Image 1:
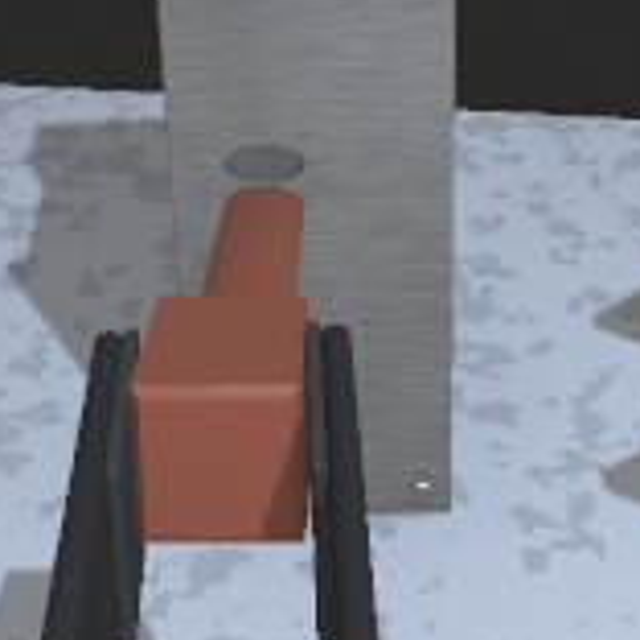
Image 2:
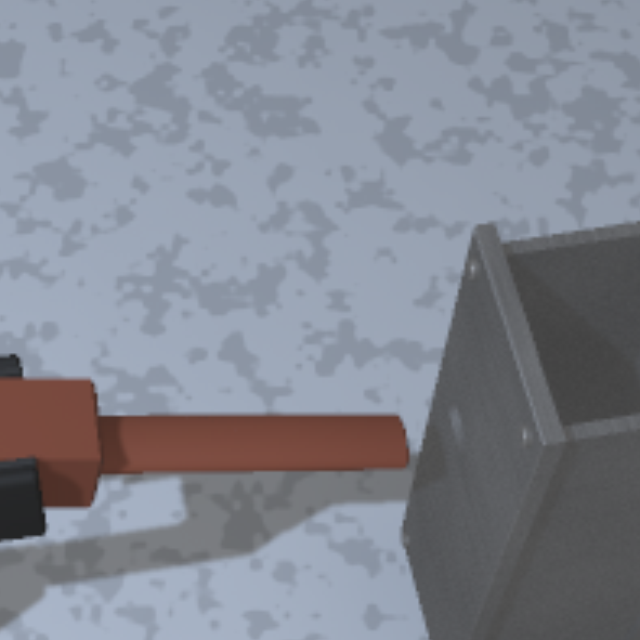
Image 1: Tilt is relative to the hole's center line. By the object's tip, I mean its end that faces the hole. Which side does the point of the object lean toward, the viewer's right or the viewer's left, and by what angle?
The viewer's right, 3.2°

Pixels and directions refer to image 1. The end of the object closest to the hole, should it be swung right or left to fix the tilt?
It should be swung left.

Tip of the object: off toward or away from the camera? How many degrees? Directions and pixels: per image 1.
Away, 11.4°

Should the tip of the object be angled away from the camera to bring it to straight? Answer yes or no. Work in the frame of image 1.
no
